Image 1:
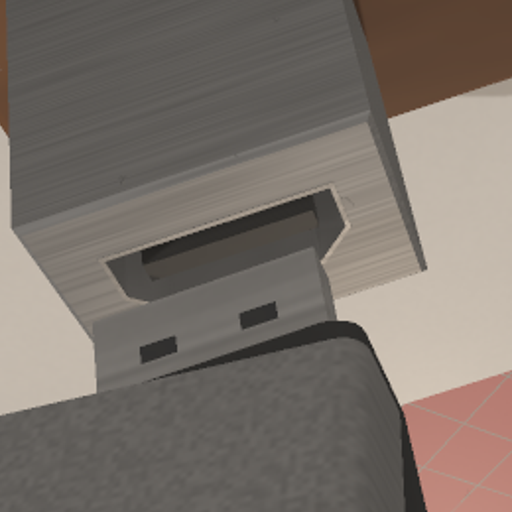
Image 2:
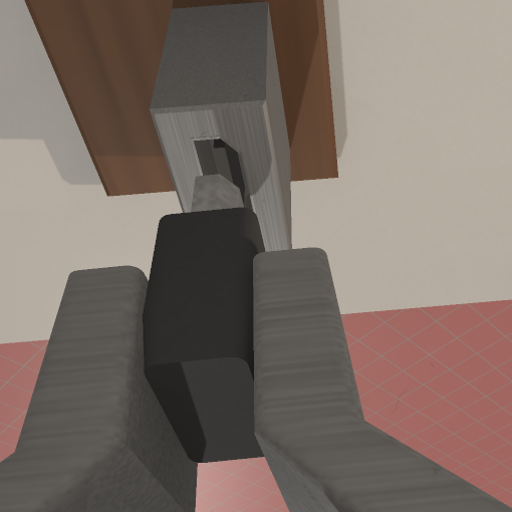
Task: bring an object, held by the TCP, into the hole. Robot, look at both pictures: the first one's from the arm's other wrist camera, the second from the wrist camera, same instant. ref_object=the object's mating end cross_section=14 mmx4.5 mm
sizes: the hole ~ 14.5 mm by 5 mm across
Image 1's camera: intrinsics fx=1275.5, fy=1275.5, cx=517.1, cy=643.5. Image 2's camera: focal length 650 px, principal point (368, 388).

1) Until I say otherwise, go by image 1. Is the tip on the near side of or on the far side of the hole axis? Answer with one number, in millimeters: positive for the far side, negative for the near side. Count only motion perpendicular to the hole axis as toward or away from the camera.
+0.4

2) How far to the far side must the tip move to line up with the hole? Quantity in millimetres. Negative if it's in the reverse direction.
-0.4

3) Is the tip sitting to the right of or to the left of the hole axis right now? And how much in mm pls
Left, 1.4 mm

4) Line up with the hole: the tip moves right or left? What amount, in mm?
Right, 1.4 mm

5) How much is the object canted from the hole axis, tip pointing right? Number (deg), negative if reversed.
0

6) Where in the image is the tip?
(217, 308)

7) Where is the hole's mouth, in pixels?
(232, 254)

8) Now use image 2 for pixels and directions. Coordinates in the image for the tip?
(229, 223)

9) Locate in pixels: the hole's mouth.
(228, 192)

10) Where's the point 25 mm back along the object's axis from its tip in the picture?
(217, 387)

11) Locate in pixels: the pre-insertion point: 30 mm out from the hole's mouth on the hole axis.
(213, 385)

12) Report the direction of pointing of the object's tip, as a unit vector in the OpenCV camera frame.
[-0.08, -0.79, 0.61]

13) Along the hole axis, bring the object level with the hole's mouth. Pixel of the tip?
(231, 202)

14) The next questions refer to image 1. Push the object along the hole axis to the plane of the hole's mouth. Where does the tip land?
(210, 262)
